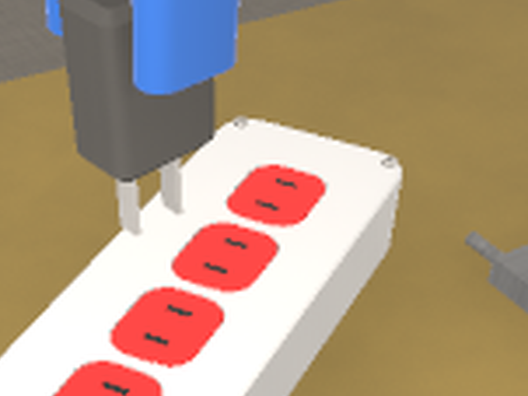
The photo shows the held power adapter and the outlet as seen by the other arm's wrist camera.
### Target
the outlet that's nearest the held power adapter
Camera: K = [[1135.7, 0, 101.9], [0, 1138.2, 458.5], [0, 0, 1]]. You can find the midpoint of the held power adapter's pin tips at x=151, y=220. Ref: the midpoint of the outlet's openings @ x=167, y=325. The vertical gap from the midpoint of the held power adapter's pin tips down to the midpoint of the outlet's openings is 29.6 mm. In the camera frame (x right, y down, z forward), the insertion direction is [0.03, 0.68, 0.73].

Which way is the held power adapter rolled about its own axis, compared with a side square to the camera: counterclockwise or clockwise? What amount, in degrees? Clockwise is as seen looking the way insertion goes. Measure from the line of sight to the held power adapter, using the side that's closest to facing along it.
35° counterclockwise
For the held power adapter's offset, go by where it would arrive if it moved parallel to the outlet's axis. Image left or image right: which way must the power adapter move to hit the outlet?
Image right
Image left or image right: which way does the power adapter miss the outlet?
Image left
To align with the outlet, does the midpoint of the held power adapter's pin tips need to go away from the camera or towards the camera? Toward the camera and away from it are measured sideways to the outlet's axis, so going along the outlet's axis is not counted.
Towards
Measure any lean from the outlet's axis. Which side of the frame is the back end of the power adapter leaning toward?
Left
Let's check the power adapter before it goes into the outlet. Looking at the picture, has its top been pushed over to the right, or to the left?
Left
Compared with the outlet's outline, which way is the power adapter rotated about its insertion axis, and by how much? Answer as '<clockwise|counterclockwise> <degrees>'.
clockwise 24
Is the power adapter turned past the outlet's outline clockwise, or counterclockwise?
clockwise
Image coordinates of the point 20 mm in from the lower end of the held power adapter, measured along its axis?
x=146, y=147
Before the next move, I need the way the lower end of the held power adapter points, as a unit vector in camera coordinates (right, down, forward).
[0.09, 0.69, 0.72]
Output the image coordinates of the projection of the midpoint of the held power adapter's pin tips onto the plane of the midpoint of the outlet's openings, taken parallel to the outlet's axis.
x=152, y=315
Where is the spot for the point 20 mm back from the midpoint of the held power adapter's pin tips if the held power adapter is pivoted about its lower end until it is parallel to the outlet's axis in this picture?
x=151, y=147
